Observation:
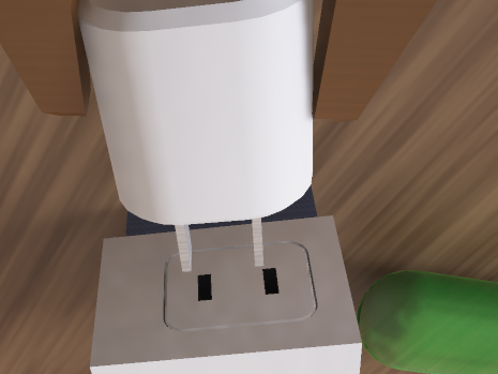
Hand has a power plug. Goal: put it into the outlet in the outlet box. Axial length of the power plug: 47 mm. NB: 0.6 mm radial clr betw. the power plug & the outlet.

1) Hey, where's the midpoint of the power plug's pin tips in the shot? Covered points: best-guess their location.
(223, 258)

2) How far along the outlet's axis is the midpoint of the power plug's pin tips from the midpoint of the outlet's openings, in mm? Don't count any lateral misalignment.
10.3 mm

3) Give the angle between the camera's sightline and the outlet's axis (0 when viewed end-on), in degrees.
48

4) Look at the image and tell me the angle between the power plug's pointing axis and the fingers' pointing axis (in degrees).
9

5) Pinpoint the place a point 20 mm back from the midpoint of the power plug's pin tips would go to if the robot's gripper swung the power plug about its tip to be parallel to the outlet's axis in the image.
(212, 159)

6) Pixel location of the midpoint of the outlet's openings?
(237, 284)

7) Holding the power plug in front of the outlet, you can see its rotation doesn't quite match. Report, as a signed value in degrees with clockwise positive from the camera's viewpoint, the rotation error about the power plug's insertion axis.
+2 degrees

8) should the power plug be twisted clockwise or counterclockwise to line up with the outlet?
counterclockwise

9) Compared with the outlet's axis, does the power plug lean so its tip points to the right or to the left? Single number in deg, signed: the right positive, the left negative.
0

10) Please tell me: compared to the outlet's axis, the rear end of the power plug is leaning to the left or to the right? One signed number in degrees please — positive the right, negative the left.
0

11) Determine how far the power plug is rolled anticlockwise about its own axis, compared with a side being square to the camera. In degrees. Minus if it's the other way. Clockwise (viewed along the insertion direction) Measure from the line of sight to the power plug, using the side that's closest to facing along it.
-4

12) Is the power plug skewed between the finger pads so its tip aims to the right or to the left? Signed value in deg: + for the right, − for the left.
+7

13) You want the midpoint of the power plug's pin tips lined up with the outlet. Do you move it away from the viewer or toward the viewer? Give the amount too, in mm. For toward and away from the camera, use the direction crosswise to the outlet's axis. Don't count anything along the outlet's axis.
4.6 mm away

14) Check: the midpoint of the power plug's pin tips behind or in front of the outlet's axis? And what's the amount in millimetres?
4.6 mm in front

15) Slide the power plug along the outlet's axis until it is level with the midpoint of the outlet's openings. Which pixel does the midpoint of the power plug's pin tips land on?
(227, 301)

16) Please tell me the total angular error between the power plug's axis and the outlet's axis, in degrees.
0
